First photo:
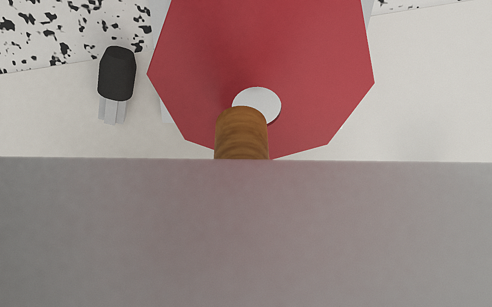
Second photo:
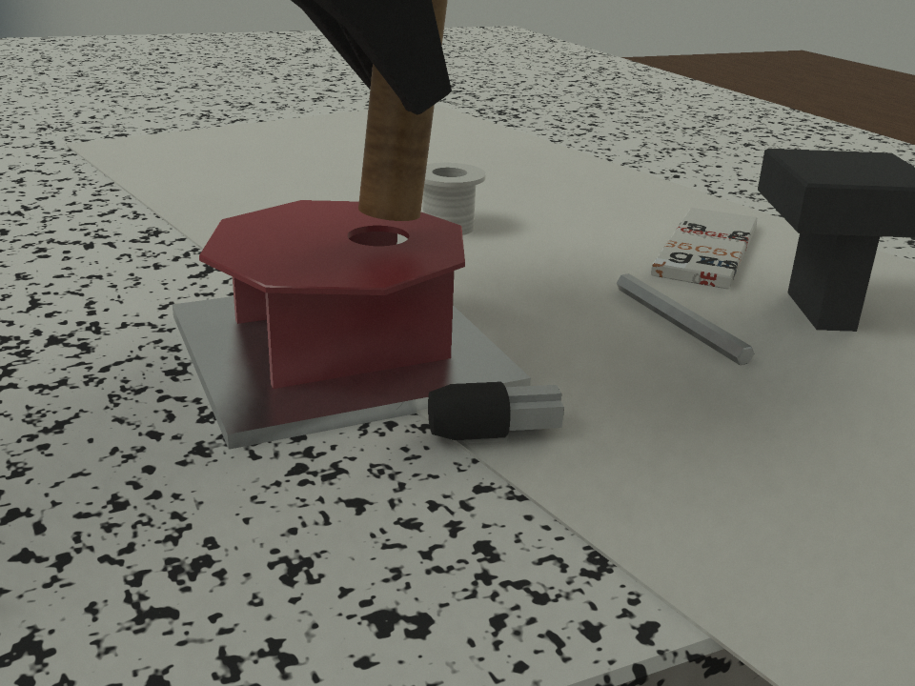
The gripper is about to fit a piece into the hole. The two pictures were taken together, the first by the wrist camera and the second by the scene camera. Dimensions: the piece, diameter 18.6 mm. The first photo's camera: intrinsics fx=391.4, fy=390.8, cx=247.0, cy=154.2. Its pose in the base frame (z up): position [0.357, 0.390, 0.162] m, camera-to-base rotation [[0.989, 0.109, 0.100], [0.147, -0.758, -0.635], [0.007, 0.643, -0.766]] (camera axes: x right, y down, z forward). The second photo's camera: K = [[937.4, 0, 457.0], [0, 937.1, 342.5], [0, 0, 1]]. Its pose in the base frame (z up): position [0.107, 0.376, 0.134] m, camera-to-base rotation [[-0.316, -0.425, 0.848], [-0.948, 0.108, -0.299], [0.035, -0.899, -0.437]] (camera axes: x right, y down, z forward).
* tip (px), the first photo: (241, 125)
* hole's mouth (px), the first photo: (256, 108)
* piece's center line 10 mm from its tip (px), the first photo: (241, 144)
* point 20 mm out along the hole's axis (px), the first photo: (258, 141)
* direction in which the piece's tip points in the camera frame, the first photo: [-0.01, -0.73, 0.68]
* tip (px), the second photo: (389, 212)
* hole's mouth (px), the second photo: (378, 235)
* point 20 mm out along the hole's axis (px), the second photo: (378, 171)
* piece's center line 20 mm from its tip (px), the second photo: (397, 145)
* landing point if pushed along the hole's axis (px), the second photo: (389, 241)
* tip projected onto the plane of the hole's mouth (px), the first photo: (241, 111)

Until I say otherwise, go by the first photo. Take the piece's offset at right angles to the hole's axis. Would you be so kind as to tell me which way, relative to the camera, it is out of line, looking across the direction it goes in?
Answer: Away from the camera

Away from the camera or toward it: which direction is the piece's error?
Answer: Away from the camera.

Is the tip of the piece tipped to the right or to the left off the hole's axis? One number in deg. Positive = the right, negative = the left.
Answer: 0

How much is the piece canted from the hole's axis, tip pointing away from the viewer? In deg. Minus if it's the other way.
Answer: -7

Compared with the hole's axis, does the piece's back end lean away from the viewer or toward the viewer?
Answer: away
